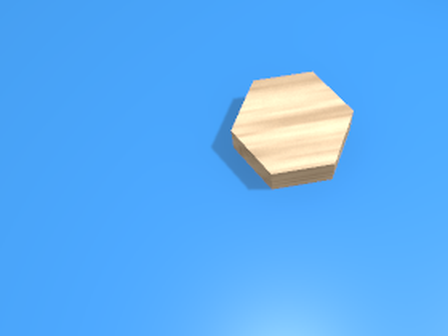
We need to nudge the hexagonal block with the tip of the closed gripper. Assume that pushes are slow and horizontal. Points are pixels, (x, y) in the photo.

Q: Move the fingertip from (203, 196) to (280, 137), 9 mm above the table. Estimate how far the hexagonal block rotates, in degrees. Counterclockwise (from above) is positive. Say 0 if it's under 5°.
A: 0
